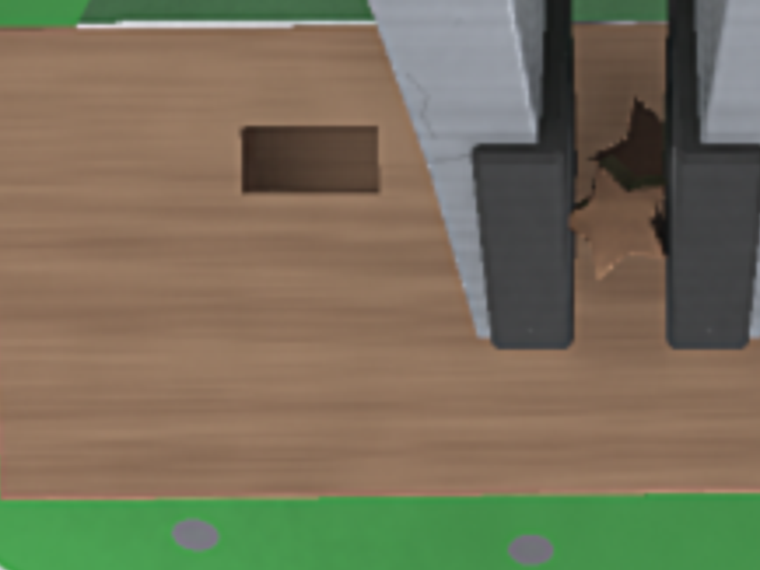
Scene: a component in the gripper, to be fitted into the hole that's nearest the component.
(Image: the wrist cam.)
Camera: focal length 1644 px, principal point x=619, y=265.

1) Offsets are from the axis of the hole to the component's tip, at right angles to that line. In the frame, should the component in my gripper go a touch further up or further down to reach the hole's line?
up
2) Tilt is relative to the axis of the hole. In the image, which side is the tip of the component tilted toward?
Right
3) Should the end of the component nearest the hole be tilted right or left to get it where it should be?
left
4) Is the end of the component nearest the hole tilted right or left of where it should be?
right
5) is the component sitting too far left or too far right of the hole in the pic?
too far left
